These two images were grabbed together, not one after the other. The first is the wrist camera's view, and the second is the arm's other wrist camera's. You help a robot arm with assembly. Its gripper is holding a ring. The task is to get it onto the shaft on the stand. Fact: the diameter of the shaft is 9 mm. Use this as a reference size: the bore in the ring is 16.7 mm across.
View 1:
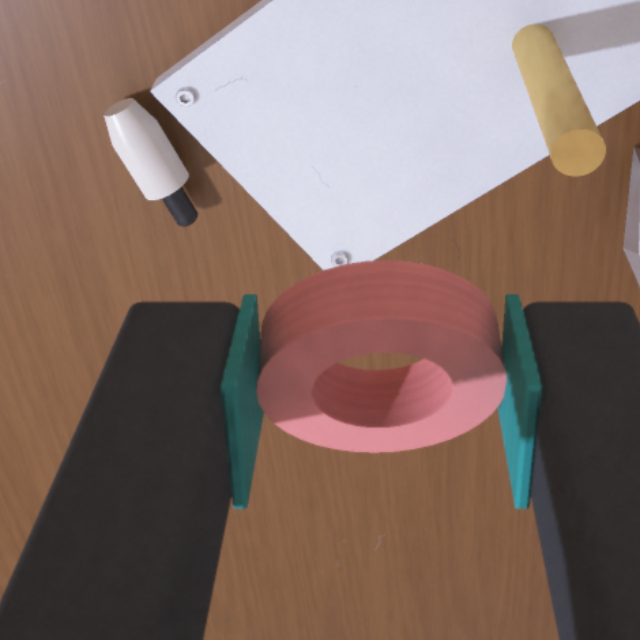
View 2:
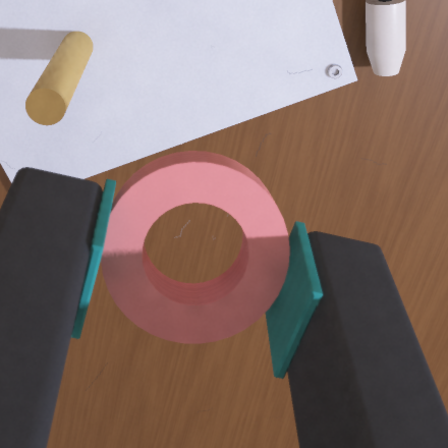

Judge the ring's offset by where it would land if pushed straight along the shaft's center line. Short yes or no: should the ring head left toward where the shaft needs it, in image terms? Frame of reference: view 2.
Yes
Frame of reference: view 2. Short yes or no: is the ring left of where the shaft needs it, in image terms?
No
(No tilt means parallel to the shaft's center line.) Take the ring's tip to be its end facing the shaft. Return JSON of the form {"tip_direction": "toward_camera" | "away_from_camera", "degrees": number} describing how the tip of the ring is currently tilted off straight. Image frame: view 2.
{"tip_direction": "away_from_camera", "degrees": 14}
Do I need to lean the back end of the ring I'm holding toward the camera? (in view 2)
No.
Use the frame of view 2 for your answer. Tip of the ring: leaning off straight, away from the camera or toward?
Away
